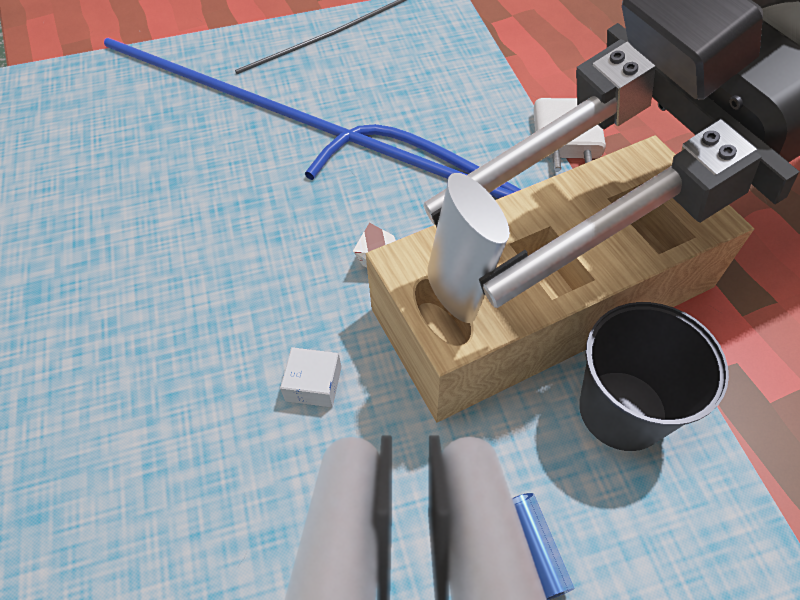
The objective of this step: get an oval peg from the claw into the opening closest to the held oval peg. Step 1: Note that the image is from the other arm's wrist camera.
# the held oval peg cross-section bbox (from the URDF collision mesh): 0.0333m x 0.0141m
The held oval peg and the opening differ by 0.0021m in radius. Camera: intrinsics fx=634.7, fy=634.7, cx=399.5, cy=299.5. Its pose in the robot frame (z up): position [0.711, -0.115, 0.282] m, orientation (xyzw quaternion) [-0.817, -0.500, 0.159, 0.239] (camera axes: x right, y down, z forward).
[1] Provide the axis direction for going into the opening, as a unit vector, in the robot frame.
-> [0.00, 0.00, -1.00]
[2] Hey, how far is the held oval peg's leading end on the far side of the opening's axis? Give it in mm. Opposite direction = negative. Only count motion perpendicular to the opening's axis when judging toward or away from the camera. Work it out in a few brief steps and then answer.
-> Tip at [451, 291], opening at [442, 309]
Gap along the axis ≈ 9.4 mm
Pushed straight in, it lands at [450, 303]
Its miss has a component of 6.9 px away from the camera
Scale that way ≈ 1.93 px/mm
Offset = 6.9 / 1.93 = 3.6 mm
Answer: 3.6
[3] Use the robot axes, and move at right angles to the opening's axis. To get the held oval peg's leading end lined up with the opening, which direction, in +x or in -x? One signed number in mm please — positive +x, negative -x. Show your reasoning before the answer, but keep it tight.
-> Move right ≈ -3.2 mm, along [0.54, 0.84, 0.00]
Move away from the camera ≈ -3.6 mm, along [-0.84, 0.54, 0.00]
x: -3.2 × 0.54 + -3.6 × -0.84 = 1.3 mm
Answer: 1.3
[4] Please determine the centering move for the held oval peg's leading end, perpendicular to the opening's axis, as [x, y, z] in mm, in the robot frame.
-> [1.3, -4.6, 0.0]
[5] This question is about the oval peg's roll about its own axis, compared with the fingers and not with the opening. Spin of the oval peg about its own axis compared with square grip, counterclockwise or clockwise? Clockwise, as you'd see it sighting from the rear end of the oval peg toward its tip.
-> counterclockwise
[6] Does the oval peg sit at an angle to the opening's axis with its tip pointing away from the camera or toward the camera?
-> away
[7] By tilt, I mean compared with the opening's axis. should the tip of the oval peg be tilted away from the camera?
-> no
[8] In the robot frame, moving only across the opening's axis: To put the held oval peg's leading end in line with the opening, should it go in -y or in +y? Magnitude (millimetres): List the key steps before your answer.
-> Move right ≈ -3.2 mm, along [0.54, 0.84, 0.00]
Move away from the camera ≈ -3.6 mm, along [-0.84, 0.54, 0.00]
y: -3.2 × 0.84 + -3.6 × 0.54 = -4.6 mm
Answer: 4.6 mm -y
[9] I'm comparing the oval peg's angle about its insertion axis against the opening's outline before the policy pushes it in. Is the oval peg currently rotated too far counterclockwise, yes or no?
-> Yes.
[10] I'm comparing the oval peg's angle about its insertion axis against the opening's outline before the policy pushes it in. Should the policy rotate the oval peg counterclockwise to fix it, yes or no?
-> No.
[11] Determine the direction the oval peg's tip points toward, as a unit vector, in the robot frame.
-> [-0.10, -0.07, -0.99]
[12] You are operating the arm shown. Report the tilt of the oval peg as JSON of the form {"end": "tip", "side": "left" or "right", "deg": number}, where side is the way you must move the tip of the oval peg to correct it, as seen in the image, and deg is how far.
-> {"end": "tip", "side": "right", "deg": 7}
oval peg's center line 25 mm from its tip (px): [461, 258]
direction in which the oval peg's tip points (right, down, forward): [-0.09, 0.50, 0.86]
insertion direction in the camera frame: [0.02, 0.55, 0.83]
